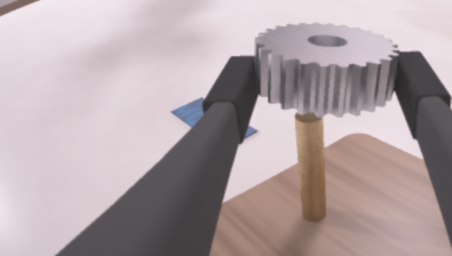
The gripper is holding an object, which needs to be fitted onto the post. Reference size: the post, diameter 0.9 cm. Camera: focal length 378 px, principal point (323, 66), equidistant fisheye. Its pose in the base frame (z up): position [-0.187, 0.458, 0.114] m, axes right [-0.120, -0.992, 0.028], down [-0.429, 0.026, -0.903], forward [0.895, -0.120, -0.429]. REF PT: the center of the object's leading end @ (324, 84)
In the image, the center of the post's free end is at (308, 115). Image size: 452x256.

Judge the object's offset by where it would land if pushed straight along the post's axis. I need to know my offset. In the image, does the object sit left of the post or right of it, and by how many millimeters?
Right of it, 5.1 mm
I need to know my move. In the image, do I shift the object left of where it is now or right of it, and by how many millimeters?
Left of it, 5.1 mm
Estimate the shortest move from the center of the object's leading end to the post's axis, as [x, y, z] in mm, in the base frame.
[1.2, 5.0, -0.3]
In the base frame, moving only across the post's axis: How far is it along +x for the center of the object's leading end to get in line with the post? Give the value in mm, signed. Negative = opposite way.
+1.2
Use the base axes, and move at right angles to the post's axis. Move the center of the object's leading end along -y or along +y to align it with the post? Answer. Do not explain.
+y
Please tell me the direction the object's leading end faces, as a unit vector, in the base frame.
[-0.07, 0.05, -1.00]
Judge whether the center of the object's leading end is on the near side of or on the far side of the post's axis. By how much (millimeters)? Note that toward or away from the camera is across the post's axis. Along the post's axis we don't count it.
near side, 0.8 mm
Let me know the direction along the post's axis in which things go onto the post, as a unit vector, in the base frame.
[-0.06, -0.05, -1.00]
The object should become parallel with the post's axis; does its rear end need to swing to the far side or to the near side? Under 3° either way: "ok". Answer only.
ok
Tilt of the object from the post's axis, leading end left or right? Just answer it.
left
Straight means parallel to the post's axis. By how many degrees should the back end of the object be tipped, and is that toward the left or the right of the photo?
5.5°, toward the left.
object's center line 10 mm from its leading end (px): (326, 52)
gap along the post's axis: 10.9 mm
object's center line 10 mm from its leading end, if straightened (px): (323, 53)
